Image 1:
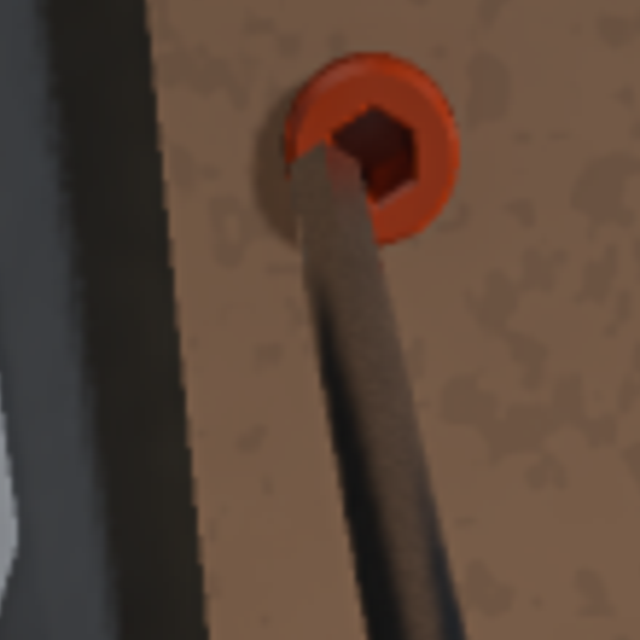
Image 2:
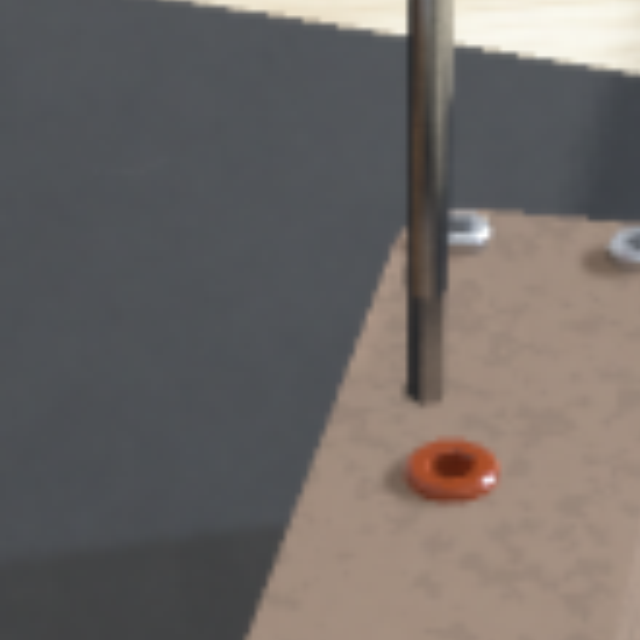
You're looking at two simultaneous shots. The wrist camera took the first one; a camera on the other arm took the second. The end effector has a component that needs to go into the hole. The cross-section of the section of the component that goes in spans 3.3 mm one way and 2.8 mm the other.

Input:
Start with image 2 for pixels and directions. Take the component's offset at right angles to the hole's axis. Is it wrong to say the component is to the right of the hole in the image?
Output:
Yes

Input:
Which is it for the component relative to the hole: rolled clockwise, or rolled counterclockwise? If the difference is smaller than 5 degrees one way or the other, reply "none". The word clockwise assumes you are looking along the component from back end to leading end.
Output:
none

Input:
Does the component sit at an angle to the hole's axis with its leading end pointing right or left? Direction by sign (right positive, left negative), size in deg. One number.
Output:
0

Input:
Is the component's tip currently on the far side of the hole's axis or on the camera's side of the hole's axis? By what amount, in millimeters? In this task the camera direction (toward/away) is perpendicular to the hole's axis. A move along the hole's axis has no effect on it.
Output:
far side, 1 mm
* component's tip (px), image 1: (324,181)
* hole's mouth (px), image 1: (373,158)
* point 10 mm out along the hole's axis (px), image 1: (395,250)
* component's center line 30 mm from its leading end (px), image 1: (390,506)
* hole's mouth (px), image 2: (452,463)
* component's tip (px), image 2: (425,396)
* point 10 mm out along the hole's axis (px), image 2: (454,357)
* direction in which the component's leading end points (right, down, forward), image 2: [0.05, 0.74, 0.67]
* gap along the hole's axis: 5 mm
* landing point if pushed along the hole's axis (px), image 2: (424,452)
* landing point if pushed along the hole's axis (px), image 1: (314,134)
